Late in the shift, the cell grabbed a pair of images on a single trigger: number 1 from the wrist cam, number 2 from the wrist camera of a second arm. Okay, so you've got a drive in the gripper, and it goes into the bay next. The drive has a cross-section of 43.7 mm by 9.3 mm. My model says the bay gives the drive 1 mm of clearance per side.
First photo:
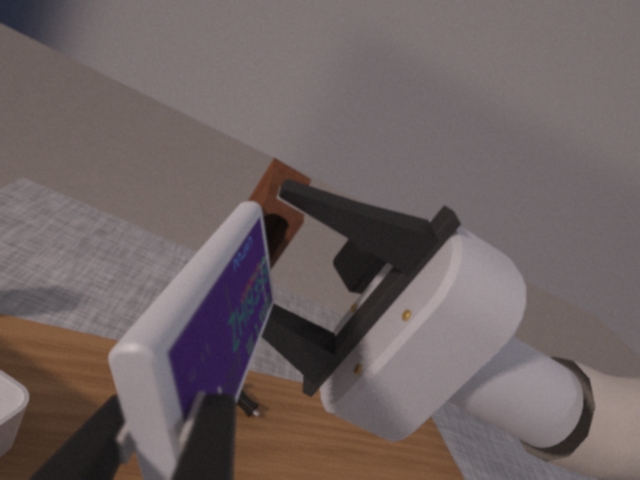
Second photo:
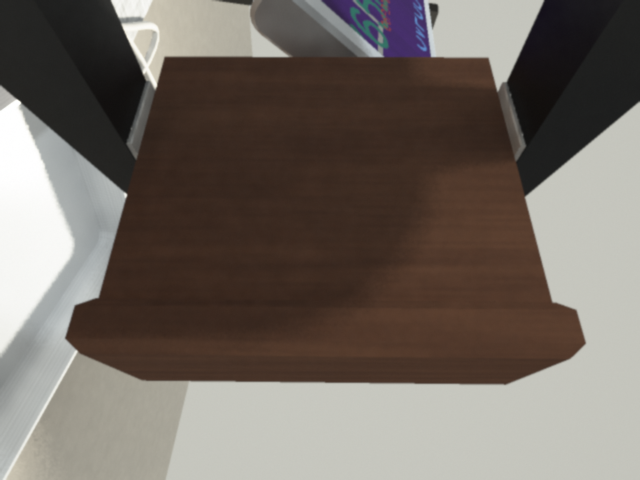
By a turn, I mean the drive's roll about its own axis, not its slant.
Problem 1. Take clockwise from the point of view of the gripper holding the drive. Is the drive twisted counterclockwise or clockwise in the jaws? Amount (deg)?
Counterclockwise, 6 degrees
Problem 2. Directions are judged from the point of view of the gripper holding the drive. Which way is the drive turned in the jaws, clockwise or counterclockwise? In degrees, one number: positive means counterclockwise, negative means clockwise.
6
